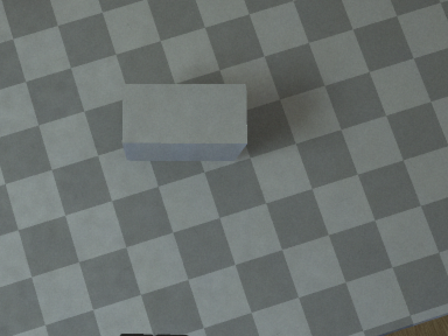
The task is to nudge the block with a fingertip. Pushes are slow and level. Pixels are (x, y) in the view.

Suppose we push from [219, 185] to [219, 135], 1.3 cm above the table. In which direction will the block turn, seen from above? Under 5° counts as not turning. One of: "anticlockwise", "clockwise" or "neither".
anticlockwise
